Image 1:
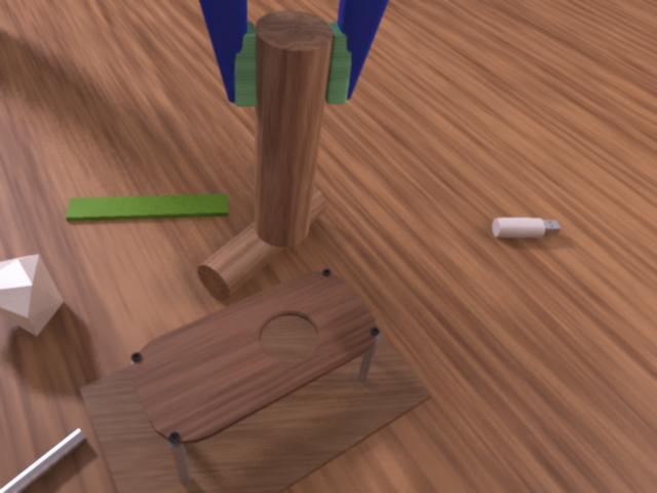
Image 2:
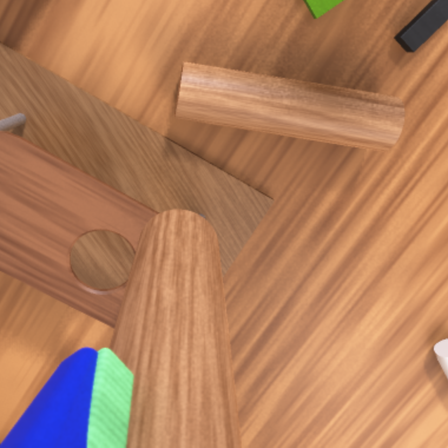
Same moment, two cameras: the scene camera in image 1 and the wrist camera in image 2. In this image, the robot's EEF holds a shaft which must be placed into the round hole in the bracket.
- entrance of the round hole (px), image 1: (289, 335)
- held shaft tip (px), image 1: (281, 226)
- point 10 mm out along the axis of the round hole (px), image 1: (290, 322)
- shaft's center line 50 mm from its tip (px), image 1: (287, 136)
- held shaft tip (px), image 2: (178, 246)
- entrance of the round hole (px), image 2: (102, 262)
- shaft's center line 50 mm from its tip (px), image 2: (169, 365)
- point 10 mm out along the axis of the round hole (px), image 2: (97, 275)
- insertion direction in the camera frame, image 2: [0.00, -0.24, 0.97]
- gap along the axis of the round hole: 32.7 mm
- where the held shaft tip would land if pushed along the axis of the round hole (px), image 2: (176, 209)
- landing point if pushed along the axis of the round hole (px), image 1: (279, 274)

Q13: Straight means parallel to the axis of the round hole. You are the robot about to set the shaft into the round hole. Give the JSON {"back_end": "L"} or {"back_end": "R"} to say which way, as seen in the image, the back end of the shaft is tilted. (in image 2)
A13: {"back_end": "L"}

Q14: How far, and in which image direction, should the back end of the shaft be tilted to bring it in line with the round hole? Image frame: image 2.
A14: 3° to the right

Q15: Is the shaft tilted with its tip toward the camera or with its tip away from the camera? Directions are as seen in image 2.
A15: It's tilted 3° with its tip toward the camera.

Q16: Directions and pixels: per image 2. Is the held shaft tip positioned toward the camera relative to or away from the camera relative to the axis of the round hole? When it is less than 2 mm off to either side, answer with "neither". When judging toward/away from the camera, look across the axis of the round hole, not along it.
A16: toward

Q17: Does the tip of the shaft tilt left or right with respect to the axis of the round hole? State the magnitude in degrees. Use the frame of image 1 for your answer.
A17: left, 1°

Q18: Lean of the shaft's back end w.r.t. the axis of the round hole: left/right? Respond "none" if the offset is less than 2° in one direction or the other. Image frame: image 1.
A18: none
